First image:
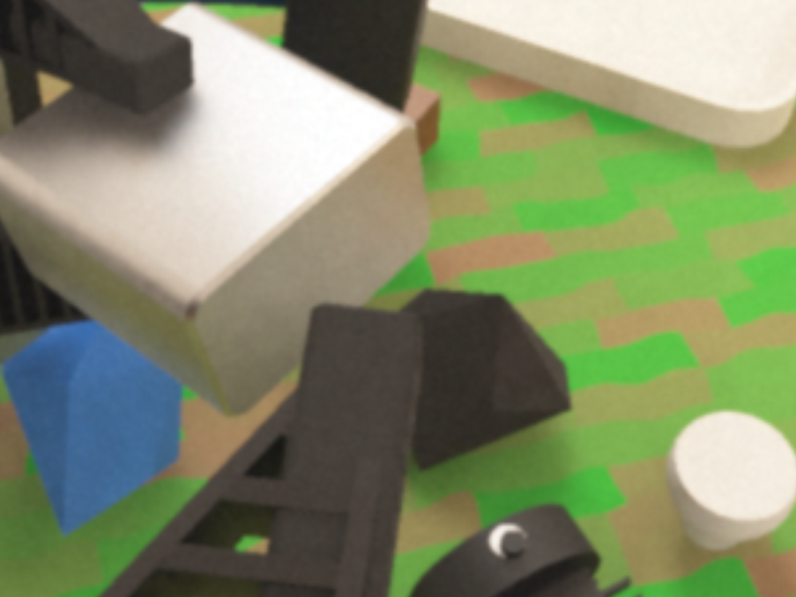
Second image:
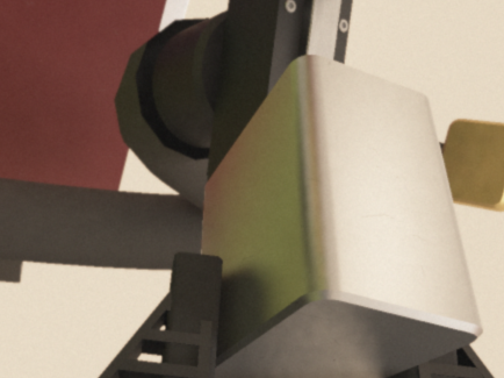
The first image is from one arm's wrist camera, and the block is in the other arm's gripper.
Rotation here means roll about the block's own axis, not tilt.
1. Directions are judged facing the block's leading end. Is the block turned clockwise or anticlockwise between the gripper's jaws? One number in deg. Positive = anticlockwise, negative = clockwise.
15

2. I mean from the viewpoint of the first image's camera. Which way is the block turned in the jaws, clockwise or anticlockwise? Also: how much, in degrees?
15° anticlockwise
